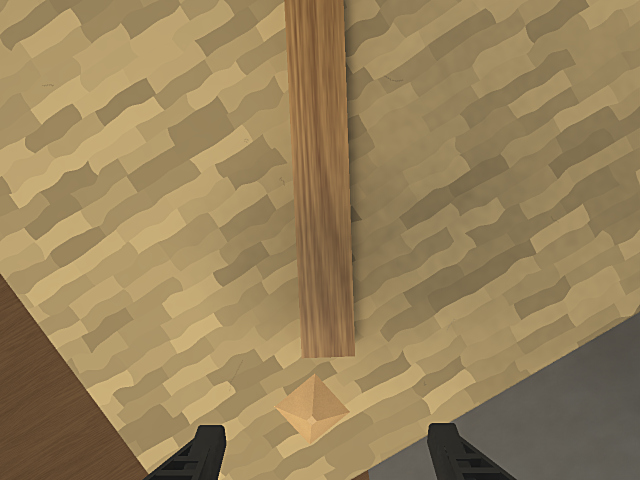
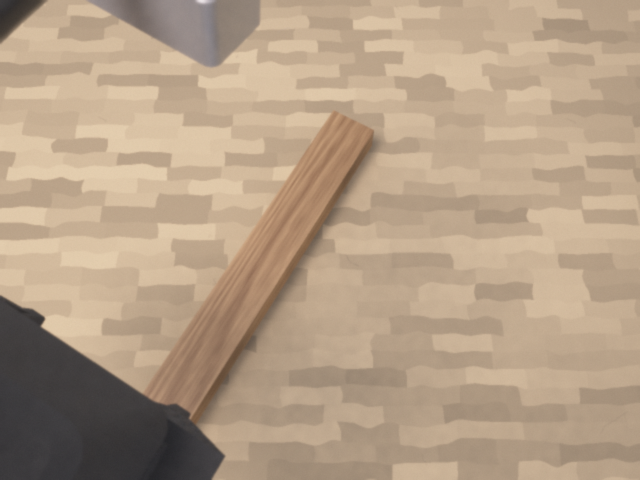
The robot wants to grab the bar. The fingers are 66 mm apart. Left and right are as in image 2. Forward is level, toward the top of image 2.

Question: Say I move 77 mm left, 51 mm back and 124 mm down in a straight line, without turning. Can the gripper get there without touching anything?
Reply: Yes.
